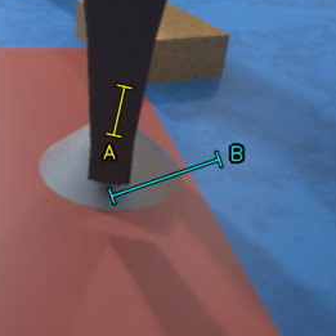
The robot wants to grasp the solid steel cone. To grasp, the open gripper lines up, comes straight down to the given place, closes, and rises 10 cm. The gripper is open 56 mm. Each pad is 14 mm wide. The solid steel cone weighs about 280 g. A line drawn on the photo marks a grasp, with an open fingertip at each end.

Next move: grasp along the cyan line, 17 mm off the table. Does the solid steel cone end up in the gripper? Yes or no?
No
